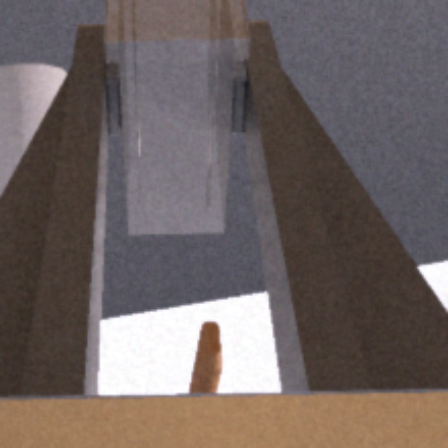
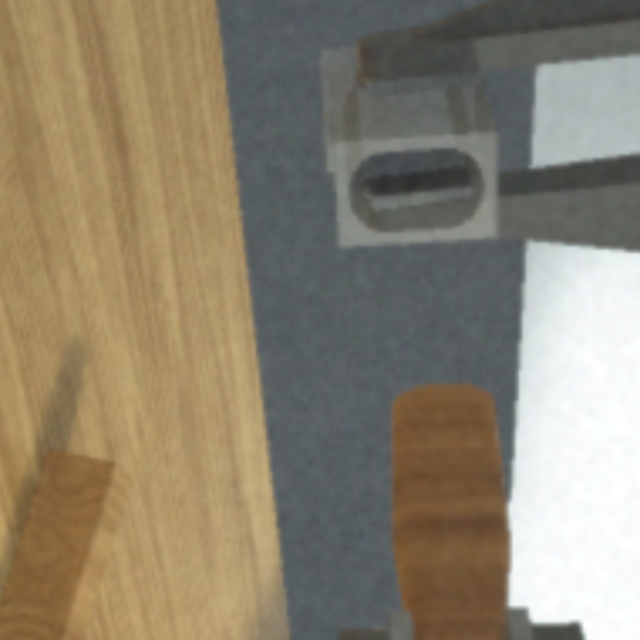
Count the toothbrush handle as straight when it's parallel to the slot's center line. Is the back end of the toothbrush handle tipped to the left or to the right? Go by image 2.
left

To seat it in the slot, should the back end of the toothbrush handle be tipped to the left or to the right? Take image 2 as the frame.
right

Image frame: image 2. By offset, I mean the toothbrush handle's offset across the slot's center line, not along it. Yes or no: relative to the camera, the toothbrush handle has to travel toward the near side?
Yes

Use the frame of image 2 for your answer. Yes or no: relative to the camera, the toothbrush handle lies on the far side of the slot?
Yes

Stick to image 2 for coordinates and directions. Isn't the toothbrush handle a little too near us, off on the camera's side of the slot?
No

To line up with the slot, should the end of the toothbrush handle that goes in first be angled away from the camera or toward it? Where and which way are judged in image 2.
toward
